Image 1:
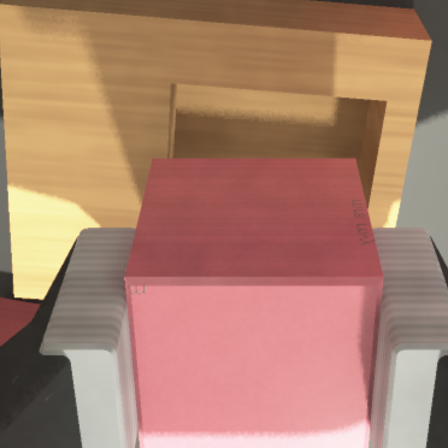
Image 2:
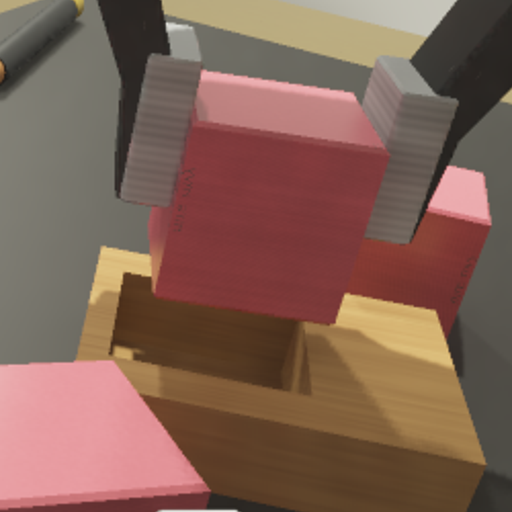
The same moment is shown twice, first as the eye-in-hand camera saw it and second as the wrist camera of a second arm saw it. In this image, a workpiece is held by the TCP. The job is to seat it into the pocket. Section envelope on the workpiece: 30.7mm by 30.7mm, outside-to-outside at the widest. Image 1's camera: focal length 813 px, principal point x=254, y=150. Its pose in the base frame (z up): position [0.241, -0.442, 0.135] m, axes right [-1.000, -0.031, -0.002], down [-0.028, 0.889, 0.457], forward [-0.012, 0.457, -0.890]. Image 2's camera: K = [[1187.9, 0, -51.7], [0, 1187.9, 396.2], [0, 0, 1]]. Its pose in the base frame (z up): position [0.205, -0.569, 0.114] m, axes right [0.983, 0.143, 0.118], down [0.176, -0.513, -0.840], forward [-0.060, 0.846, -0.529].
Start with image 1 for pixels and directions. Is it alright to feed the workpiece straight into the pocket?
No. Roll the workpiece 5° clockwise, as seen from its rear end. Move the workpiece 3 mm right and 5 mm closer to the camera. Then push it straight in.
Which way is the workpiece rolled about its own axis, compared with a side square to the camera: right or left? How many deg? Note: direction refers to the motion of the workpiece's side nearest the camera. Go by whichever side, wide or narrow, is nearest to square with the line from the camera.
0°
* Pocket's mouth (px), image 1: x=269, y=186
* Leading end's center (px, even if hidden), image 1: x=254, y=240
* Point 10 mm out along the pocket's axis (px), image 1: x=270, y=218
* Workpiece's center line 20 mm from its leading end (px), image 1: x=254, y=321
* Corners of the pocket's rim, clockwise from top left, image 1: x=170, y=83, x=387, y=100, x=356, y=277, x=162, y=263
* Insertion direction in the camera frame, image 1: [0.00, -0.46, 0.89]
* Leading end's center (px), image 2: x=234, y=275
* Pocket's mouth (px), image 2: x=210, y=329
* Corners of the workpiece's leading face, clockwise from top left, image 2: x=151, y=230, x=303, y=254, x=328, y=325, x=156, y=298
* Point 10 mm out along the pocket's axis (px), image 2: x=224, y=279
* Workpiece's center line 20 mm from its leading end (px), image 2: x=262, y=170
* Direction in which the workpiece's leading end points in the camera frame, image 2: [-0.12, 0.84, 0.52]
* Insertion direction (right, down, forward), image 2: [-0.12, 0.84, 0.53]
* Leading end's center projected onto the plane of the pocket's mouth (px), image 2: x=222, y=318
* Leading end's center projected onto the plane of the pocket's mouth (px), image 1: x=254, y=211
